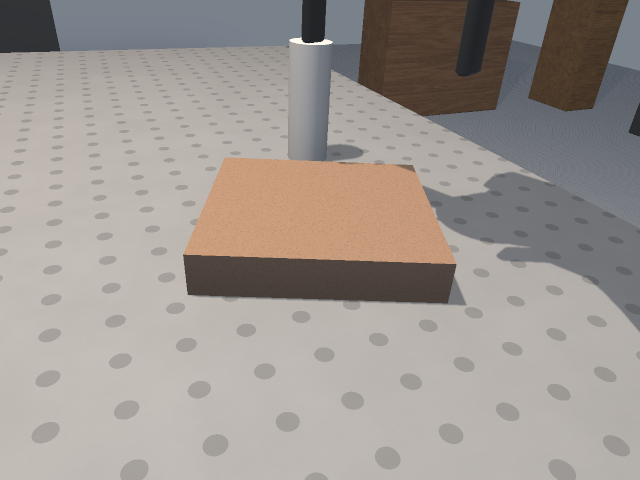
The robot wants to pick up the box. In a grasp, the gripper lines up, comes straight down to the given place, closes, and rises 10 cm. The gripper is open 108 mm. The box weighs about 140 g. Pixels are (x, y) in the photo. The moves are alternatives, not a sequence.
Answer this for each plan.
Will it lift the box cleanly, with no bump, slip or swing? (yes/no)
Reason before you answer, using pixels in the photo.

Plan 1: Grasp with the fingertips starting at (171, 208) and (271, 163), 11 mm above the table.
Way in: clear.
The fingers overlap it by 16 mm from their tips.
They meet a corner or a slope.
That's too steep for friction to hold.
Answer: no

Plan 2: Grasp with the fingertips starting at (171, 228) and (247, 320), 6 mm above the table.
Way in: clear.
The fingers overlap it by 21 mm from their tips.
They meet a corner or a slope.
That's too steep for friction to hold.
Answer: no
